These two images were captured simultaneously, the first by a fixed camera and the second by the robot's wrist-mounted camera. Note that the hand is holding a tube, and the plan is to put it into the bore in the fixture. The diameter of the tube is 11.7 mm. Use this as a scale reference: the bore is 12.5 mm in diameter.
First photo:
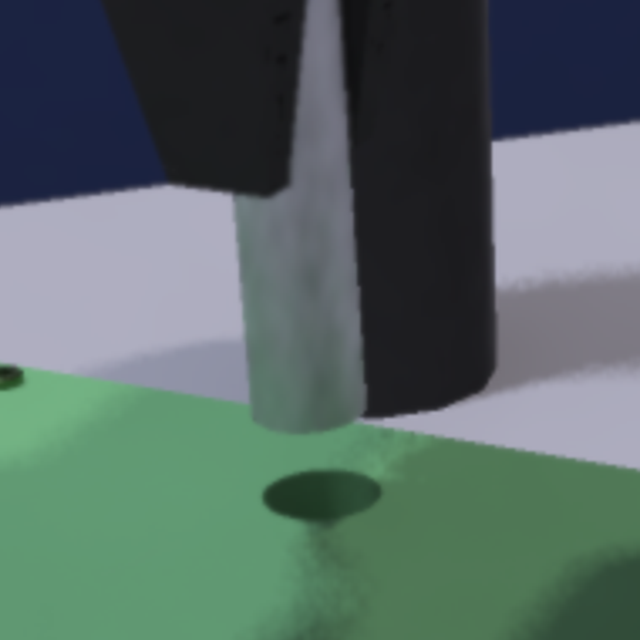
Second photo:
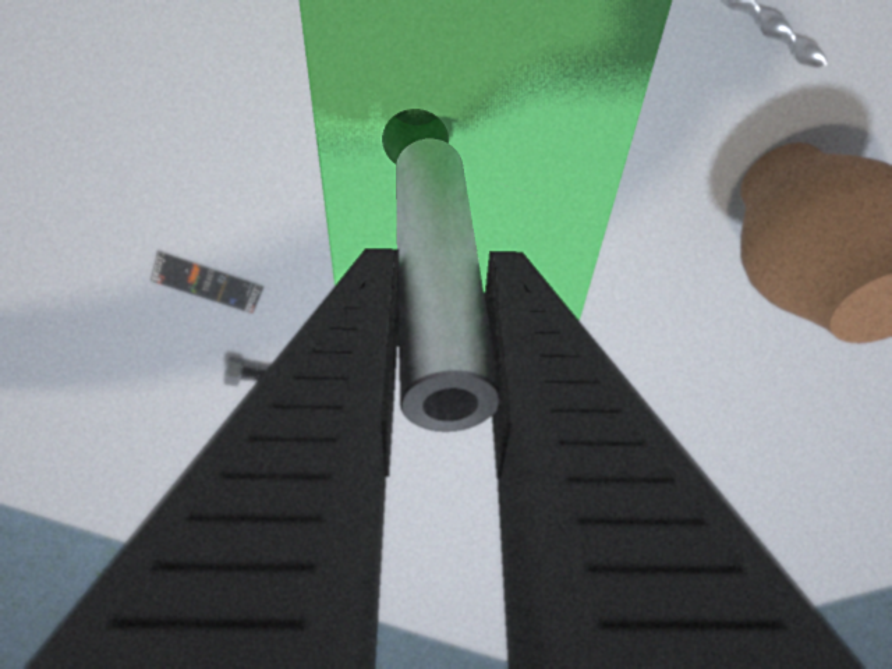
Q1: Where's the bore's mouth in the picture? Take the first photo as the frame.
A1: [321, 494]
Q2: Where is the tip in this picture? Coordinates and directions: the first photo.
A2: [308, 409]
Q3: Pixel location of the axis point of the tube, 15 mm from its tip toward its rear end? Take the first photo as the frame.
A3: [298, 273]
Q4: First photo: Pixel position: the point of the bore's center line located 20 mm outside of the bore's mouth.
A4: [313, 315]
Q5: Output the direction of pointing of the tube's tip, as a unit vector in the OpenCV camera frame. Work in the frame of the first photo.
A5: [0.03, 0.93, 0.36]
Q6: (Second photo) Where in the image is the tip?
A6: [429, 170]
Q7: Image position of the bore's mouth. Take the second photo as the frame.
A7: [415, 141]
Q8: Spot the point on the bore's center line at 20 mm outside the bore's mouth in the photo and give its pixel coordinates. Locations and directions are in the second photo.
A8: [415, 201]
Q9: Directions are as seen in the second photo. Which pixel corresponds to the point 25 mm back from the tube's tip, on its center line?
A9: [437, 262]
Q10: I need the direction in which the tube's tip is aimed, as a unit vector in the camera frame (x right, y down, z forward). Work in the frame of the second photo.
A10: [-0.07, -0.73, 0.68]
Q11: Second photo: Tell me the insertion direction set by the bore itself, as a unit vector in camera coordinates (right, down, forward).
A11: [-0.03, -0.72, 0.69]
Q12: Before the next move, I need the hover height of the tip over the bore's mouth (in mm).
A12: 11
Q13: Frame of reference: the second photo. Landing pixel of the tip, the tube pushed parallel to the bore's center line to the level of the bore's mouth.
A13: [428, 139]
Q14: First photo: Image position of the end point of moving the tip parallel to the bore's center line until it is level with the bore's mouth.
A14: [313, 504]
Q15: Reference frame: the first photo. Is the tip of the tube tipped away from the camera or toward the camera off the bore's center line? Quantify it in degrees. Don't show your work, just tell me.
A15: 2 degrees away
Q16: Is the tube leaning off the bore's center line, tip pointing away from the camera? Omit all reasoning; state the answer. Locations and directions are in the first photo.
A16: yes
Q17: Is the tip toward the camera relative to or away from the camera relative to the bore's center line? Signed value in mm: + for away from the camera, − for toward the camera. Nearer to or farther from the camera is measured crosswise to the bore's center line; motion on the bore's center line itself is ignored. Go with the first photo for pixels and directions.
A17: -2
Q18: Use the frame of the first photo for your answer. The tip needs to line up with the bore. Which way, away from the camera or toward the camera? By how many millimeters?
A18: 2 mm away
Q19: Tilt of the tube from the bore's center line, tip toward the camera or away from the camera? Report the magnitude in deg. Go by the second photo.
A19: 0 degrees
